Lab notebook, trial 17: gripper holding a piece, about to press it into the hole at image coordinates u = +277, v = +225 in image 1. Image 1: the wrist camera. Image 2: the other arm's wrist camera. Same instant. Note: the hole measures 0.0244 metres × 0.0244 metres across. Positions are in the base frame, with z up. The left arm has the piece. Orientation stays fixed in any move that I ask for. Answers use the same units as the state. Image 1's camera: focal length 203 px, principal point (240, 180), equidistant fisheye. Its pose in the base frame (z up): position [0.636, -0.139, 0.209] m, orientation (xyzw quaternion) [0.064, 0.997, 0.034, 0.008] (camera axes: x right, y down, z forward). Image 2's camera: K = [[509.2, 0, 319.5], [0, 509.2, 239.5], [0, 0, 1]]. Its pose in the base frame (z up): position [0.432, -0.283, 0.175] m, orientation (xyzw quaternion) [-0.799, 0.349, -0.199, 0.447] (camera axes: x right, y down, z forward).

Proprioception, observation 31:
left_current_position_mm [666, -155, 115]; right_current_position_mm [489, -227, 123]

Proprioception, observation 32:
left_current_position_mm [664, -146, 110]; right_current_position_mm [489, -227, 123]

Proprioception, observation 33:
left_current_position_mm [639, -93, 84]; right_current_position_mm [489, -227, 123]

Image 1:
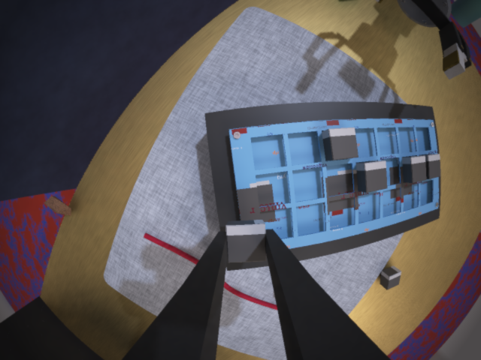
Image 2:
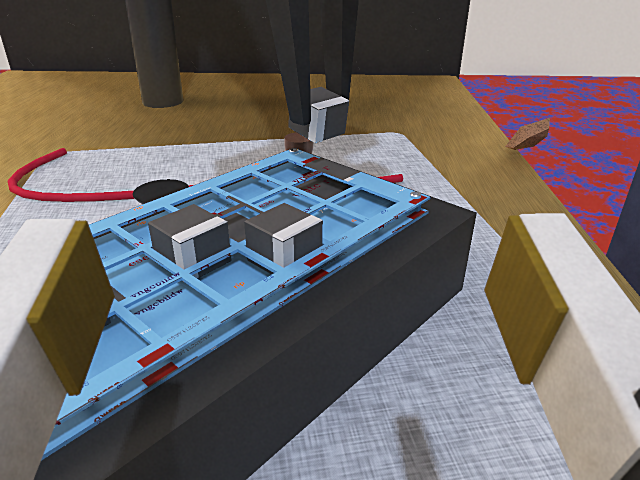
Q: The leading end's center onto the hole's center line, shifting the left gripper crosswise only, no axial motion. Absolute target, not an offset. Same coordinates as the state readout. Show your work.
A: Now at [639, -93, 84]
Move by [-24, 0, 0]
x: 639 - 24 = 615
y: -93 + 0 = -93
z: 84 + 0 = 84
=> [615, -93, 84]
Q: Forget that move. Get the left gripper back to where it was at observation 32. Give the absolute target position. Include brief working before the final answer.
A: Now at [639, -93, 84]
Move by [25, -53, 26]
x: 639 + 25 = 664
y: -93 - 53 = -146
z: 84 + 26 = 110
=> [664, -146, 110]
